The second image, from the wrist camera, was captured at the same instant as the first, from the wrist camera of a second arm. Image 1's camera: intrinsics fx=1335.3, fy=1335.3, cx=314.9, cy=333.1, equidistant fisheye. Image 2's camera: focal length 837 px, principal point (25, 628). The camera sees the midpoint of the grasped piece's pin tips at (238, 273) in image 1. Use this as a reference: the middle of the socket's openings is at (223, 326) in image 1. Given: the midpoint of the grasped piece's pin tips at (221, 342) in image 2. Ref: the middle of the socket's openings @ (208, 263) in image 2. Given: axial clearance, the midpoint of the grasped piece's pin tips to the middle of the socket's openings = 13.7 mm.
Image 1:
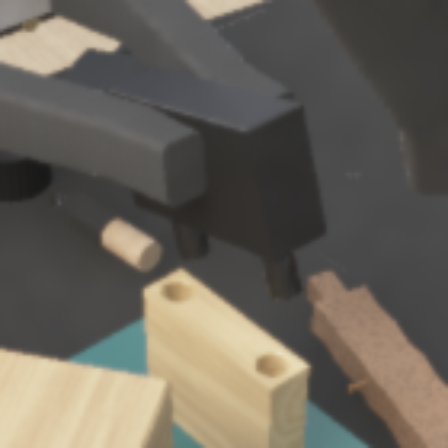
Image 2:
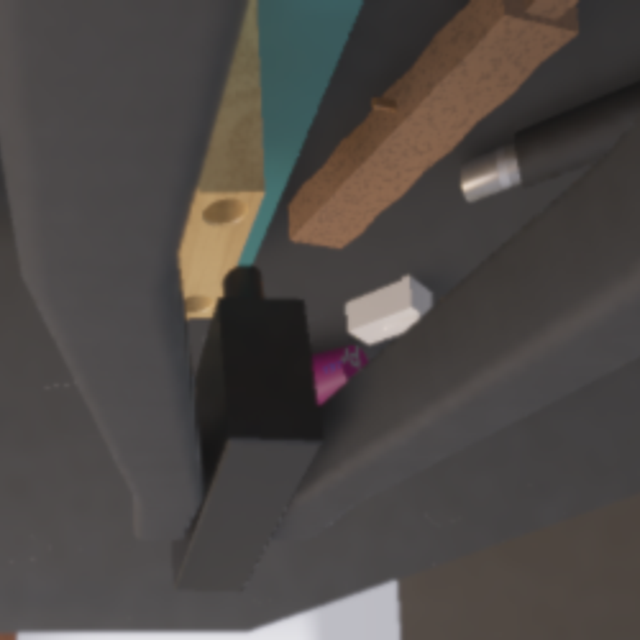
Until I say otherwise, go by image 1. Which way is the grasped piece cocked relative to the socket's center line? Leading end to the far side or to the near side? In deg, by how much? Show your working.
If it were straight, the grasped piece would be seen about 50° from end-on
It's seen about 63° from end-on
Its rear end leans 63 - 50 = 13° to the far side, so its leading end points to the near side
Answer: near side, 13 degrees

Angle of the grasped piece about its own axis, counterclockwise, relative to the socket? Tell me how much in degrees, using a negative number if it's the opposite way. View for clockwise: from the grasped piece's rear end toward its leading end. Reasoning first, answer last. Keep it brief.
Across its leading end, its midline runs from (226, 280) to (250, 267)
Matched to the socket, that would run from (227, 280) to (250, 267)
So it's rolled about 2° clockwise
Answer: -2

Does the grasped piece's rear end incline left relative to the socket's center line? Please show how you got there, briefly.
Leading end at (238, 273)
30 mm back along its center line: (206, 133)
If it were straight, that would be at (241, 146)
The difference has a component of 34.9 px left
At about 5.47 px/mm, that's 34.9 / 5.47 = 6.4 mm
Its rear end leans asin(6.4 / 30) = 12° that way, so its leading end points right
Answer: yes

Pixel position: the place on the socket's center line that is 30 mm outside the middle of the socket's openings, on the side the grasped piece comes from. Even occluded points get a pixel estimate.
(224, 207)

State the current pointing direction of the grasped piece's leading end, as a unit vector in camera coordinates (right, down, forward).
[0.17, 0.84, 0.51]

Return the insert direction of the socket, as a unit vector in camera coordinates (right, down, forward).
[-0.05, 0.74, 0.67]

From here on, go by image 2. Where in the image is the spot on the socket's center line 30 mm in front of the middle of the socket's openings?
(213, 428)

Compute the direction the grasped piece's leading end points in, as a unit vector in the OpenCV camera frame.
[0.03, -0.91, 0.40]

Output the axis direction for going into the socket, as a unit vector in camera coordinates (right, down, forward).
[0.00, -0.99, 0.12]

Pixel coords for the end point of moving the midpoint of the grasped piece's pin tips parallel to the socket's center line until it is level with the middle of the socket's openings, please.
(219, 269)

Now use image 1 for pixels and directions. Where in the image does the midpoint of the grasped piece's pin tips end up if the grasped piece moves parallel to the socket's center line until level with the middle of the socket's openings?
(238, 326)
